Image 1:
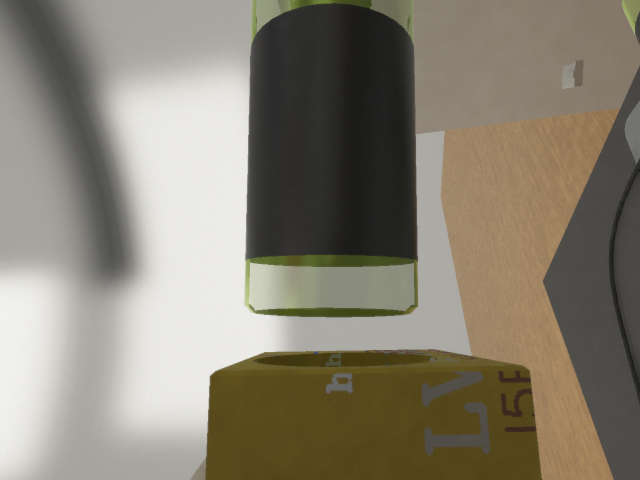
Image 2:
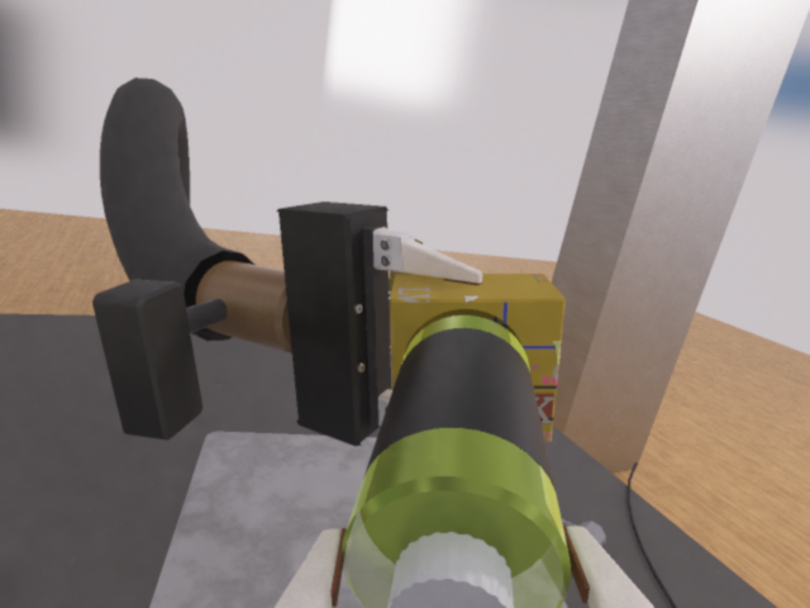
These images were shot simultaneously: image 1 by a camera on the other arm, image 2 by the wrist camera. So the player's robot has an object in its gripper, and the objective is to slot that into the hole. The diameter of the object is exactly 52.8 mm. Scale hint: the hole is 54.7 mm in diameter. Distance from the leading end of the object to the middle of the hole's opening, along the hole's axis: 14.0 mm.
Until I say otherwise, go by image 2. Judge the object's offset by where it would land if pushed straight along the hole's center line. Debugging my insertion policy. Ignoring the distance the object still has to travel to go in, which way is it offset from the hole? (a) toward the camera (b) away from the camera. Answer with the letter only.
a
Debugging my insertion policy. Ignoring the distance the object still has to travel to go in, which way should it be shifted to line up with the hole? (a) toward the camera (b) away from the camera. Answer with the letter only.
b
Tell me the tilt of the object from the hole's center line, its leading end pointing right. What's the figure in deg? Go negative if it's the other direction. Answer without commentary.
6
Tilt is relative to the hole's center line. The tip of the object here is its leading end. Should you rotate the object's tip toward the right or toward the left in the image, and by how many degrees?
Toward the left, 6°
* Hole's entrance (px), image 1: (344, 358)
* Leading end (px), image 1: (331, 311)
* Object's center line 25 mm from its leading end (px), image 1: (331, 231)
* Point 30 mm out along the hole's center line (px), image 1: (342, 260)
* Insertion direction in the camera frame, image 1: [0.02, 0.98, -0.19]
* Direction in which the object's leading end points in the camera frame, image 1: [0.00, 1.00, -0.09]
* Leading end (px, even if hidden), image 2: (464, 372)
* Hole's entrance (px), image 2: (463, 366)
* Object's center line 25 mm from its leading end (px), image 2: (463, 403)
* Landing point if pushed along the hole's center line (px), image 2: (462, 358)
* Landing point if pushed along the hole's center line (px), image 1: (331, 358)
